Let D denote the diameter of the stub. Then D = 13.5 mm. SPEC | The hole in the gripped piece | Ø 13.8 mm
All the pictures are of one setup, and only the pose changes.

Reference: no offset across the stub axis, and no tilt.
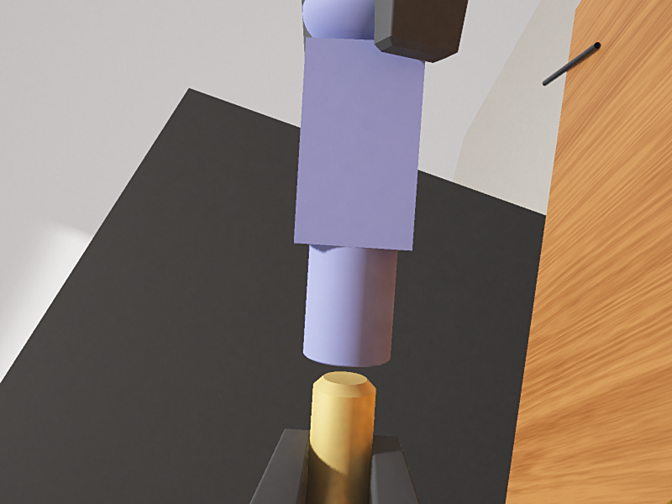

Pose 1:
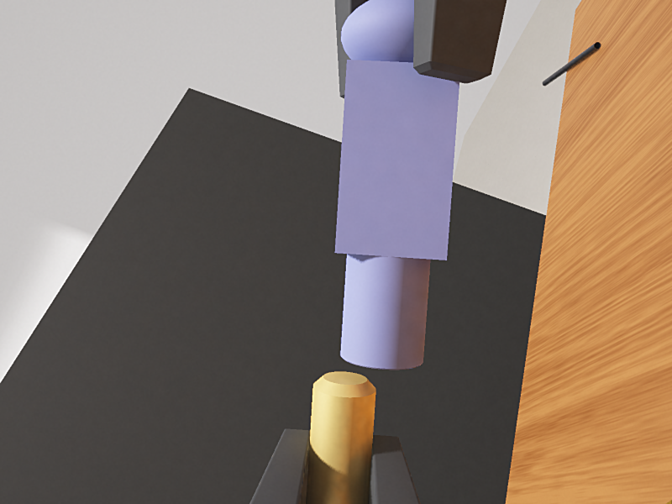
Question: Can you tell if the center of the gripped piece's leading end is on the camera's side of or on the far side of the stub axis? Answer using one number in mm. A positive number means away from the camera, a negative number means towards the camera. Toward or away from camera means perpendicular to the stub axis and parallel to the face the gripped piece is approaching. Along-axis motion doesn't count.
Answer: 7.2
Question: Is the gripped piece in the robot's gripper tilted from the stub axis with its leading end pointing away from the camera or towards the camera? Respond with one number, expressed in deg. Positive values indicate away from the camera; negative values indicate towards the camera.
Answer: 0
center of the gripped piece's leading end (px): [381, 358]
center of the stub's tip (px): [345, 377]
